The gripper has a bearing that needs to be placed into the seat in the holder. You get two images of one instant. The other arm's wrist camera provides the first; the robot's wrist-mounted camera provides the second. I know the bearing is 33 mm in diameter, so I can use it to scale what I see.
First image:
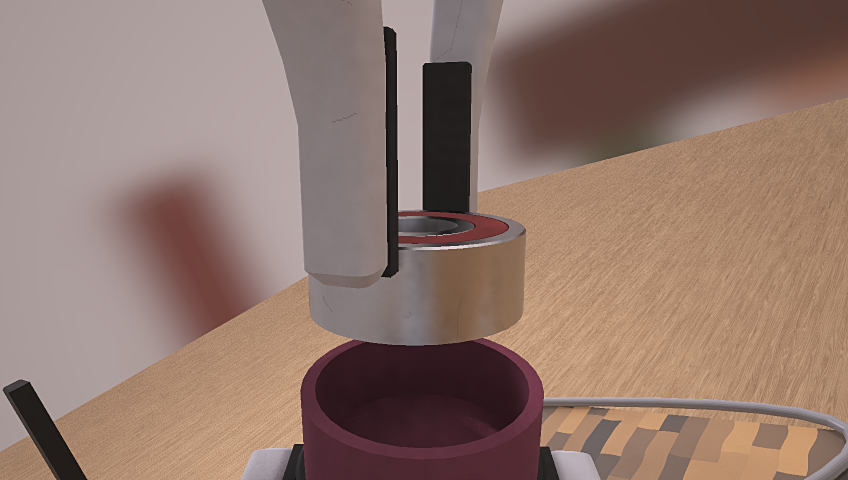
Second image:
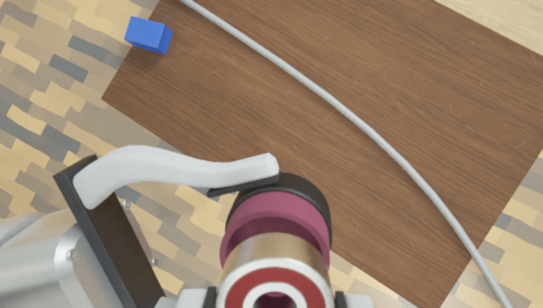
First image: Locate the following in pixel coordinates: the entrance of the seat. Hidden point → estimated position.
(422, 380)
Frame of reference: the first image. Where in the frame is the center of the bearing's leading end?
(416, 305)
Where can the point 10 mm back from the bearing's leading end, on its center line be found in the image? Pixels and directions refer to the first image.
(416, 242)
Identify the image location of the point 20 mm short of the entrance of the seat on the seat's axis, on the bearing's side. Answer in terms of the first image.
(423, 261)
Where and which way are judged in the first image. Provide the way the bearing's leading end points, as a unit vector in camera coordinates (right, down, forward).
[0.00, 0.98, 0.20]
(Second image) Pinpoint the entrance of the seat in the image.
(273, 259)
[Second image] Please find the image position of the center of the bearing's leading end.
(275, 279)
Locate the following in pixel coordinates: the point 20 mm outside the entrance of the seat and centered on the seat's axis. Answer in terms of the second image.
(266, 302)
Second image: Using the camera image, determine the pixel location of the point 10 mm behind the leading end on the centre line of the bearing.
(275, 302)
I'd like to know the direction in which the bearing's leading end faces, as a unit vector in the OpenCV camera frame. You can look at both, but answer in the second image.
[0.03, -0.31, 0.95]
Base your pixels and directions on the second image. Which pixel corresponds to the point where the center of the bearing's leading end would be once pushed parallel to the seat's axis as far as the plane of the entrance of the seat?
(279, 256)
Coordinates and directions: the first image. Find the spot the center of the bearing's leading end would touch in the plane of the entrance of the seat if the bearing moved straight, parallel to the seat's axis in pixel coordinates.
(416, 373)
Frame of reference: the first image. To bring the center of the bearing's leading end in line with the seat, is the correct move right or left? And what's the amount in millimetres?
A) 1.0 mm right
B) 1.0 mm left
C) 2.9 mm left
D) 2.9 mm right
A
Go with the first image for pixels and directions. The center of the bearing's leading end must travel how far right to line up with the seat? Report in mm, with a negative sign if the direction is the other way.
+1.0
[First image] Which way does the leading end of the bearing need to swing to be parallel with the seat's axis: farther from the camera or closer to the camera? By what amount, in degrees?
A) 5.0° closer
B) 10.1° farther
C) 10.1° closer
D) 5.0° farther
D
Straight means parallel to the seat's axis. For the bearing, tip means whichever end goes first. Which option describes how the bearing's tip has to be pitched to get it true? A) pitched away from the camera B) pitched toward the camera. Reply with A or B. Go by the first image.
A
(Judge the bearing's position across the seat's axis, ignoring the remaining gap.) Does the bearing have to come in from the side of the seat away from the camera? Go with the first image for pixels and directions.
Yes
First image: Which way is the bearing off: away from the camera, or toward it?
away
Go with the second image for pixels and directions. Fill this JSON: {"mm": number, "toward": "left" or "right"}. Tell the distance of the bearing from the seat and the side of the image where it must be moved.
{"mm": 1.6, "toward": "left"}
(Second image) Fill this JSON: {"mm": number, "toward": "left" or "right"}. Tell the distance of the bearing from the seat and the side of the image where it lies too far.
{"mm": 1.6, "toward": "right"}
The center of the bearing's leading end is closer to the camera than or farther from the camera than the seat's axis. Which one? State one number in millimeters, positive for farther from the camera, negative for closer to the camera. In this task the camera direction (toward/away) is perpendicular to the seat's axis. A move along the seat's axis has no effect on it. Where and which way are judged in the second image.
-1.9
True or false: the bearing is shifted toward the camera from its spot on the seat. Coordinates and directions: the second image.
True
